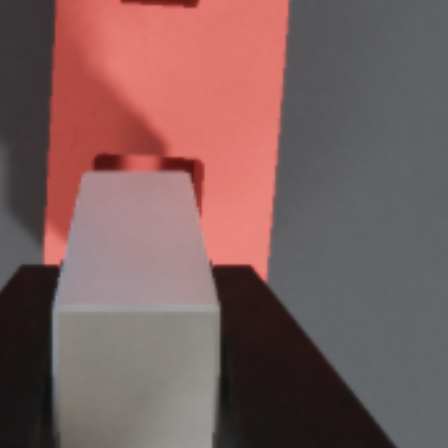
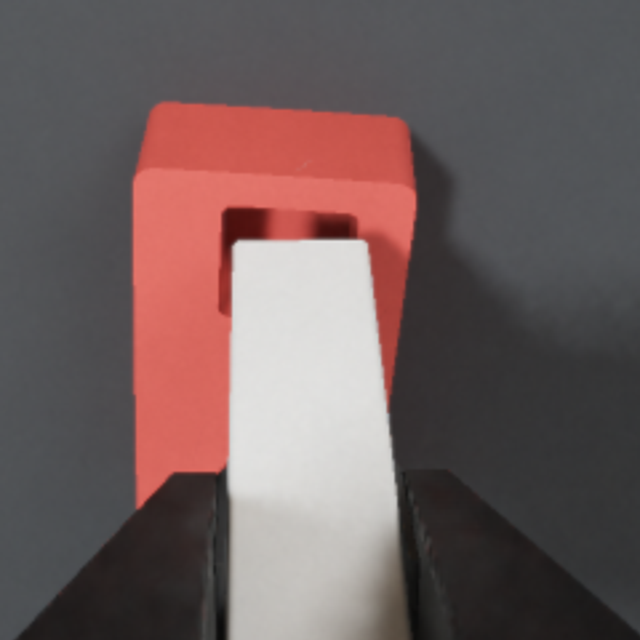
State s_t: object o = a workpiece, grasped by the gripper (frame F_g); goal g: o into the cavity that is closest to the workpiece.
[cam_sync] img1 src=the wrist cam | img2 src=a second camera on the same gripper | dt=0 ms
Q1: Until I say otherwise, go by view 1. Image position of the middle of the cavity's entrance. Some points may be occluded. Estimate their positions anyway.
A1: (146, 210)

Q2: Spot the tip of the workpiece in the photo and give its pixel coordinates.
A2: (136, 224)

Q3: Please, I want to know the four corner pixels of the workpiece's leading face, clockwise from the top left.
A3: (85, 175), (186, 175), (185, 272), (86, 272)

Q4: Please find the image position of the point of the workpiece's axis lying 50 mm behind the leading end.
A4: (136, 308)

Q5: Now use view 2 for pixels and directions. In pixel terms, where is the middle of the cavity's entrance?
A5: (286, 266)

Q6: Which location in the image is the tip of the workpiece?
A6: (300, 292)

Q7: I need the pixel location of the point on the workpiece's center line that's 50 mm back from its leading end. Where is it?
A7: (312, 567)

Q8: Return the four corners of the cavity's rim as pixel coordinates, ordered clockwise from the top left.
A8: (221, 205), (359, 214), (347, 324), (217, 316)

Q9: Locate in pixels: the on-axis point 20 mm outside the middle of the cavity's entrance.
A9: (282, 354)

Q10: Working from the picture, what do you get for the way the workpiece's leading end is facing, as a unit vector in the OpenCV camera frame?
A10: [-0.01, -0.63, 0.77]

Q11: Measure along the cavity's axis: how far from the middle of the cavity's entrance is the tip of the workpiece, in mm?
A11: 7.2 mm

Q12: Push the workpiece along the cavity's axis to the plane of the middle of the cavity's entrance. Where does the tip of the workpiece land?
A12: (301, 262)

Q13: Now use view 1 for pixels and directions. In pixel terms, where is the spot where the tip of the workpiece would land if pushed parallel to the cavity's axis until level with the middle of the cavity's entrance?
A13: (134, 214)

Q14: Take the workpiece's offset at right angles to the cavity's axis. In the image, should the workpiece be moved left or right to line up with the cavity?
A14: Right

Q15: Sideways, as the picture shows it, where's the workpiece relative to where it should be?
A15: Too far left

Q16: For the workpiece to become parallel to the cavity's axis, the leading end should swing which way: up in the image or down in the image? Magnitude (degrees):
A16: up, 1 deg

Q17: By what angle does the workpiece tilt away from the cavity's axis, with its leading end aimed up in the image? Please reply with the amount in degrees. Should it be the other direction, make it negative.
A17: -1

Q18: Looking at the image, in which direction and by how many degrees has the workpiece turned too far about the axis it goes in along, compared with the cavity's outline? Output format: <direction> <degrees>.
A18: counterclockwise 3

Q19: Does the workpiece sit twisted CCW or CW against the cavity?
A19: It sits twisted 3° CCW.

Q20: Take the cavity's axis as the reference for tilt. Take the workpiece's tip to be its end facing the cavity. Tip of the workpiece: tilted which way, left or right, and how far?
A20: 3° to the right
